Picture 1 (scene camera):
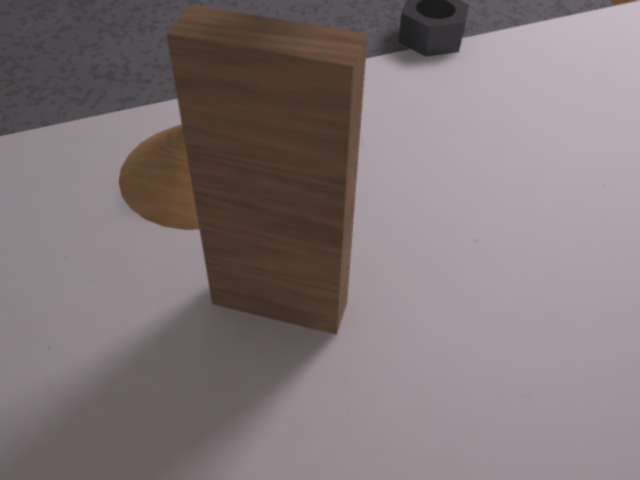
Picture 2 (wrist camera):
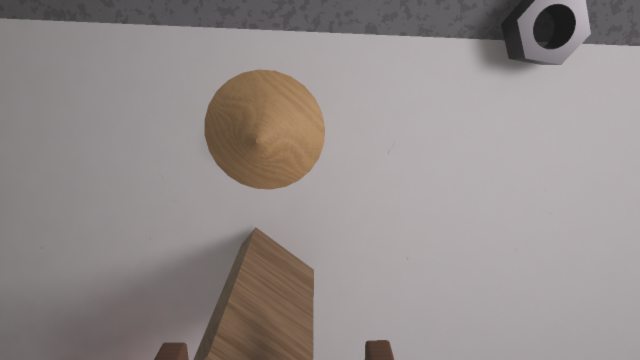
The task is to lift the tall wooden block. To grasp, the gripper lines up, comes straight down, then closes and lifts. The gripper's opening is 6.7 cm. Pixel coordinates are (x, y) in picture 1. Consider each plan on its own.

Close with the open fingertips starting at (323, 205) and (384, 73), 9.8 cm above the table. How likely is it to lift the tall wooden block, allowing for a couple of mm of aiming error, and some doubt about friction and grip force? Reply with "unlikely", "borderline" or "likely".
likely

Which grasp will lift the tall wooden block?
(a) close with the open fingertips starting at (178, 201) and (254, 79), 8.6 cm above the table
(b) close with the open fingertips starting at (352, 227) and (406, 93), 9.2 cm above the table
(a)

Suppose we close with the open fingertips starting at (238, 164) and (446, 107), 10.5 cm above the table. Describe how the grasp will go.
It slips out as the fingers close.

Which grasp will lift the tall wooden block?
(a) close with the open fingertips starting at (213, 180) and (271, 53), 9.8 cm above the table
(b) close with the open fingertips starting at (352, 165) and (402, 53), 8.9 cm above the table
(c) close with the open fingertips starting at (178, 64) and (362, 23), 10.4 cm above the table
(a)

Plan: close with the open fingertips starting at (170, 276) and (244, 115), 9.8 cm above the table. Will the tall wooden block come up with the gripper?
No.

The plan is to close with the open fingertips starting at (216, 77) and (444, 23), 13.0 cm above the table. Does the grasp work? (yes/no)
no
